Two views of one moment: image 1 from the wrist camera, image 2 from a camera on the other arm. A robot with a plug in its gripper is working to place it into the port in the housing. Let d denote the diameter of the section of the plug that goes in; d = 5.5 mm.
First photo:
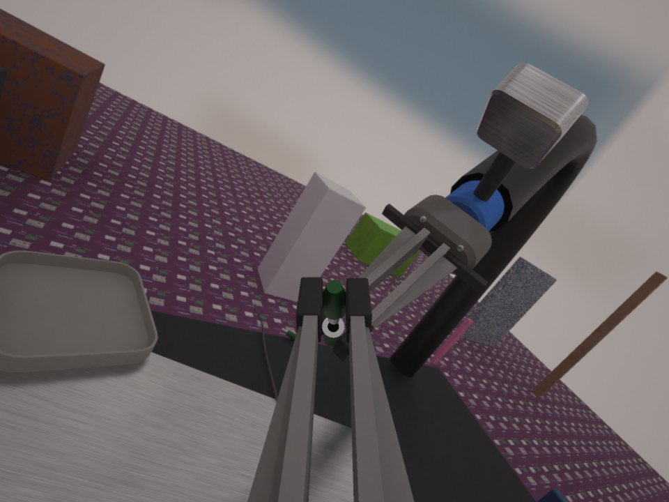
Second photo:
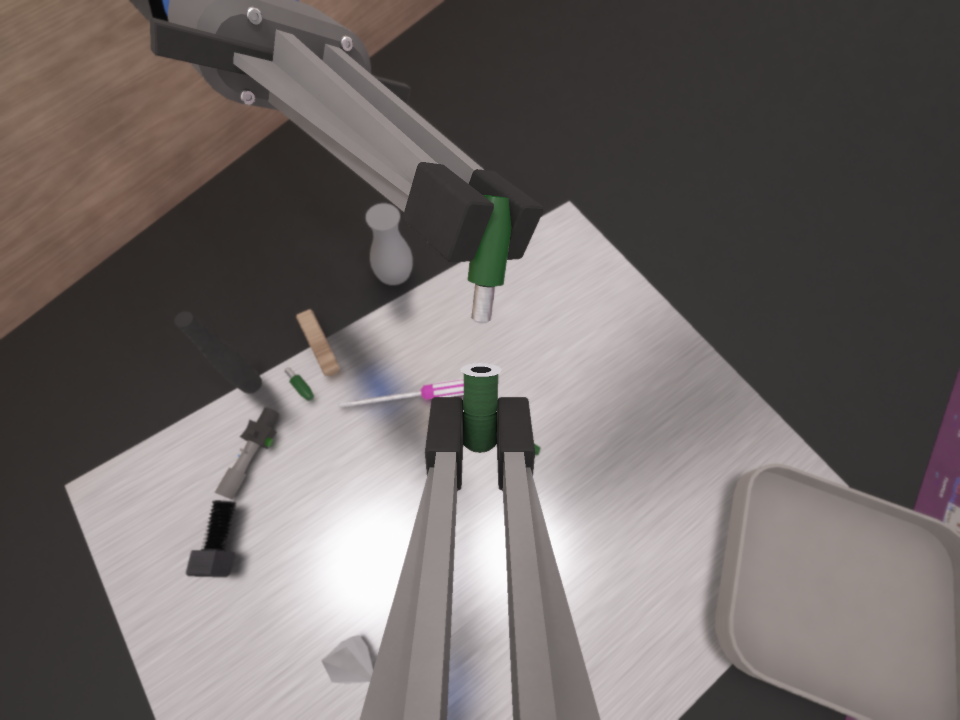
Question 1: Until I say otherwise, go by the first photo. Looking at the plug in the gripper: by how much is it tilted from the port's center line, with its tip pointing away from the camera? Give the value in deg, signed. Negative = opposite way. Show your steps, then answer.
If it were straight, the plug would be seen about 17° from end-on
It's seen about 23° from end-on
Its rear end leans 23 - 17 = 6° farther from the camera, so its tip points closer to the camera
=> -6
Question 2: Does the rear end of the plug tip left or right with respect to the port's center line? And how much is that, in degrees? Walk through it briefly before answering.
Tip at [333, 319]
30 mm back along its center line: [334, 289]
If it were straight, that would be at [336, 296]
The difference has a component of 3.3 px left
At about 2.48 px/mm, that's 3.3 / 2.48 = 1.3 mm
Its rear end leans asin(1.3 / 30) = 2° that way, so its tip points right
=> 2° left
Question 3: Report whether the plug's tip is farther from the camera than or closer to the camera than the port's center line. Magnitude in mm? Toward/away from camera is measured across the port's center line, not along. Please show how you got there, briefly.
The first photo: tip at [333, 319], port at [333, 326]
The second photo: tip at [480, 321], port at [481, 369]
Let g be the gap along the axis, d the offset away from the first photo's camera, and s the offset to the right in the first photo
s ≈ -0.2 mm
In the first photo it looks 3.2 mm out along the axis: 0.28 g + 0.96 d = 3.2
In the second photo it looks 13.2 mm out along the axis: 0.95 g - 0.25 d - 0.2 s = 13.2
Solving: g = 13.7 mm, d = -0.7 mm
=> 0.7 mm closer
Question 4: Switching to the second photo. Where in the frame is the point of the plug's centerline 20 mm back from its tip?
[489, 247]
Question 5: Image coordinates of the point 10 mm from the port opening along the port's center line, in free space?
[481, 335]
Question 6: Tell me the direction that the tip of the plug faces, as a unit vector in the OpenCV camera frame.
[-0.11, 0.93, 0.35]
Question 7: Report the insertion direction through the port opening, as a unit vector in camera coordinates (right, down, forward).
[-0.02, 0.95, 0.31]
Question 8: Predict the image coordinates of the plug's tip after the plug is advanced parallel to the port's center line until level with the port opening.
[480, 368]
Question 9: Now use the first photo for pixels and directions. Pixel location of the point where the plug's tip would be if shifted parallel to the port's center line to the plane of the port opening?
[332, 327]
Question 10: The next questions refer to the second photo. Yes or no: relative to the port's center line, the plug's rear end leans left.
no
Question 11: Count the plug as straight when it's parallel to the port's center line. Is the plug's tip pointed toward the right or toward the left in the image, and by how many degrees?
Toward the left, 6°
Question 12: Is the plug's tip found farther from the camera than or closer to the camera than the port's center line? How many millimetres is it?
0.6 mm farther
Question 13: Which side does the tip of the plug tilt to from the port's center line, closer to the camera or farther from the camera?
farther
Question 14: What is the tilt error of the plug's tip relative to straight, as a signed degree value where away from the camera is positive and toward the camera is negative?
+3°
